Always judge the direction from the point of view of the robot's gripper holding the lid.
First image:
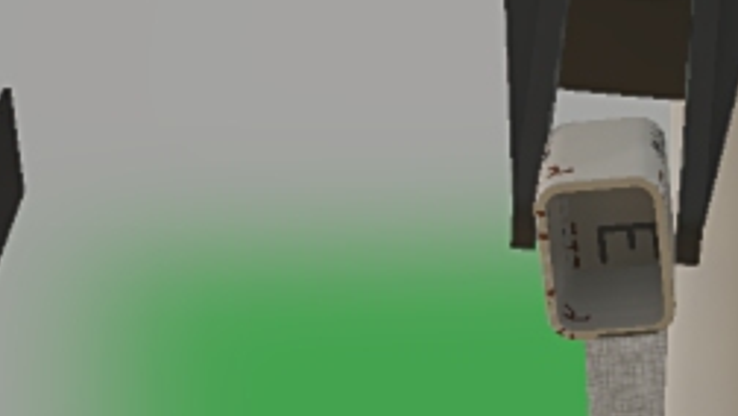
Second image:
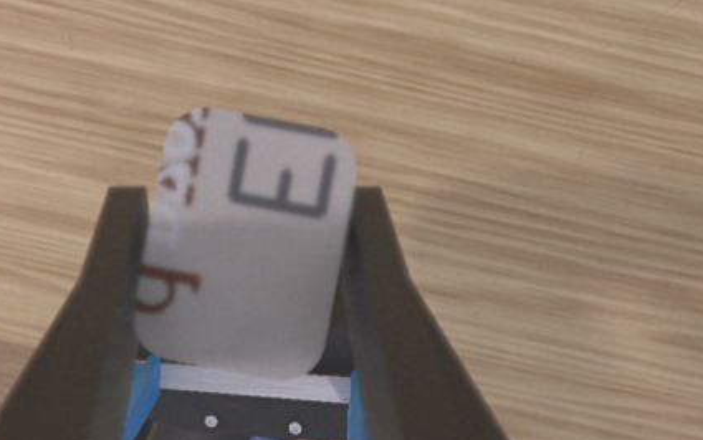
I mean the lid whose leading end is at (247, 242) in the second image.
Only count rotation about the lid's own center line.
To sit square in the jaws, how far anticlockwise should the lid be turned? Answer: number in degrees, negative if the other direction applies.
+11

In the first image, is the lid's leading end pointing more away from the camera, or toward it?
toward

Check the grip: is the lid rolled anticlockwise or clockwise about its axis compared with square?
clockwise
